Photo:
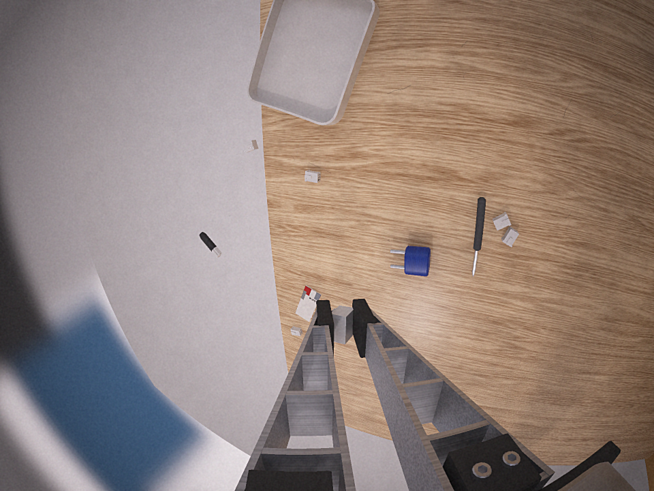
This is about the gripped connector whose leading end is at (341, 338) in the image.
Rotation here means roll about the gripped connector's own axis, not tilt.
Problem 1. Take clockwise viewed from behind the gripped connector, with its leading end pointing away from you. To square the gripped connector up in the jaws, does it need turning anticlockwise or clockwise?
anticlockwise
